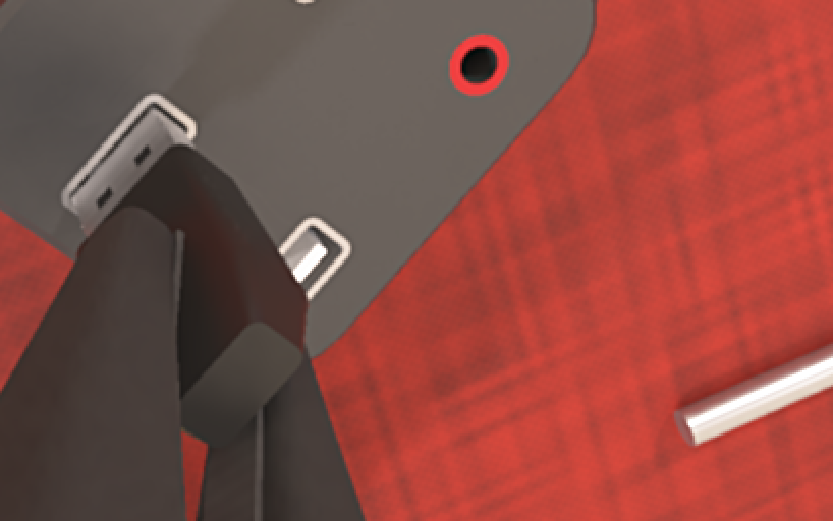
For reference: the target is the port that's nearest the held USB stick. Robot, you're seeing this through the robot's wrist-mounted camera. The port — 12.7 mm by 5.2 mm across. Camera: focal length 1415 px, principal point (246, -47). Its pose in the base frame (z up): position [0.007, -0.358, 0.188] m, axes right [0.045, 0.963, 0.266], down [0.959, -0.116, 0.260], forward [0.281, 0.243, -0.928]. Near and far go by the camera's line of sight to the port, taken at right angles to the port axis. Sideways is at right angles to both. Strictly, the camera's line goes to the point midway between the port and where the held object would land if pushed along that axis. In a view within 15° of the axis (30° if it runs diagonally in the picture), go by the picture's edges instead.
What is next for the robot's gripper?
It's lined up and straight, so guide it straight in.
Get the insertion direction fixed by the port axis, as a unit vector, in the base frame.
[0.00, 0.00, -1.00]
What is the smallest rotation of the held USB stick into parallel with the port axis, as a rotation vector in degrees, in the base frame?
[1, -1, 0]
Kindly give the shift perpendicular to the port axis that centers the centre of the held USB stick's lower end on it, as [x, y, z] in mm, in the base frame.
[-0.1, 0.1, 0.0]
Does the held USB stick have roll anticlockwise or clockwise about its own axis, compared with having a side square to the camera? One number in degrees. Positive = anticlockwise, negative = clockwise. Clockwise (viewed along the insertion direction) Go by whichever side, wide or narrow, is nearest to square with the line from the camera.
+24
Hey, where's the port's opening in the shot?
(129, 163)
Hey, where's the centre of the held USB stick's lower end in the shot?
(128, 165)
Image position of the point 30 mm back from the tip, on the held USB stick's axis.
(206, 323)
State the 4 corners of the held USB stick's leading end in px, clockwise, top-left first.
(153, 106), (186, 132), (104, 223), (70, 198)
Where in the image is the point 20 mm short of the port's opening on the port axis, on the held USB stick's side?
(174, 257)
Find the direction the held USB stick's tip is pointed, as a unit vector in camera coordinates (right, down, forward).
[-0.28, -0.27, 0.92]
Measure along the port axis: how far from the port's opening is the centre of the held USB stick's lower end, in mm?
0 mm
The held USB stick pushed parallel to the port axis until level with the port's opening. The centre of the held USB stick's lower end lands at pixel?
(128, 164)
